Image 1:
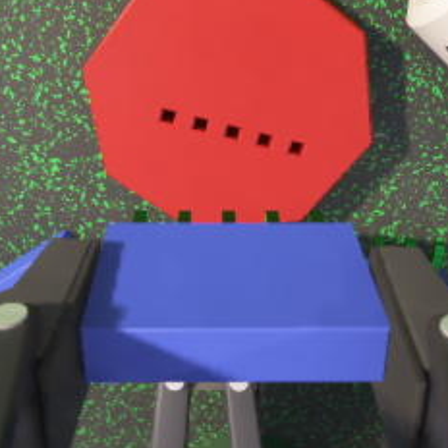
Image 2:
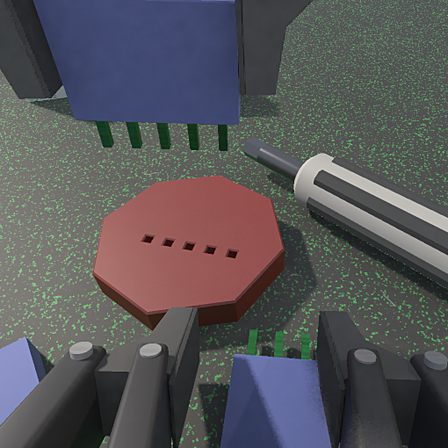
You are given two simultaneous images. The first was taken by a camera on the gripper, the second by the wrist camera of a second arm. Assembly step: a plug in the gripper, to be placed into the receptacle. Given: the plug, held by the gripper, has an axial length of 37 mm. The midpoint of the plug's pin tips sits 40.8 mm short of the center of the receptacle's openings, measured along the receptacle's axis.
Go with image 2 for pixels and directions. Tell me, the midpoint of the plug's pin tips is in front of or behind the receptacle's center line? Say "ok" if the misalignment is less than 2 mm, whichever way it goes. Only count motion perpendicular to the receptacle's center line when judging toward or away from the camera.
ok
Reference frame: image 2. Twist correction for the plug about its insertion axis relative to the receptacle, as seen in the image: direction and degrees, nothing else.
clockwise 14°
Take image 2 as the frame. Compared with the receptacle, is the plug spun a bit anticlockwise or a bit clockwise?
anticlockwise
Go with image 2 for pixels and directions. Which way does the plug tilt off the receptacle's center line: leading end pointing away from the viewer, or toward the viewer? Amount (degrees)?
away, 2°
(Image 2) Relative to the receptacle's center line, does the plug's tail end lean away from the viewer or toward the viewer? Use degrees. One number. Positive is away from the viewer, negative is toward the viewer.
-2
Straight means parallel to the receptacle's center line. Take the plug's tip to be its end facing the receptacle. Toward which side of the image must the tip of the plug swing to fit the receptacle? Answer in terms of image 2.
Right
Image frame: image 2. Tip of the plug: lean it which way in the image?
Right
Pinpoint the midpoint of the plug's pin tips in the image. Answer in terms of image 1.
(228, 216)
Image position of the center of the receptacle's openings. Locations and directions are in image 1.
(233, 133)
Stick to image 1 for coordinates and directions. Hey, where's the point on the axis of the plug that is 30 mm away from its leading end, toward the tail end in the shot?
(234, 320)
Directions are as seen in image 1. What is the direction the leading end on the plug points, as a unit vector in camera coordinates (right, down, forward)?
[-0.03, -0.36, 0.93]
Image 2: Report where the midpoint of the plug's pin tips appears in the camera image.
(166, 146)
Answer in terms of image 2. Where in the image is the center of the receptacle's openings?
(189, 245)
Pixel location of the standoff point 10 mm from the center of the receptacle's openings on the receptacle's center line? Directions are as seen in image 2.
(184, 225)
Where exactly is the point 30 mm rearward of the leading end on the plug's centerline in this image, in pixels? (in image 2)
(146, 30)
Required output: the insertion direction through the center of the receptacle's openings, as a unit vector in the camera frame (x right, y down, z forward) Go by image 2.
[0.03, 0.69, 0.72]
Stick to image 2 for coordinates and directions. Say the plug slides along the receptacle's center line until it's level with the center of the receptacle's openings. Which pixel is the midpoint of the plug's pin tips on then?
(189, 245)
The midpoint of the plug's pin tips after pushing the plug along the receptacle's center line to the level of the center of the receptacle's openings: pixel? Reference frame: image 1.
(233, 133)
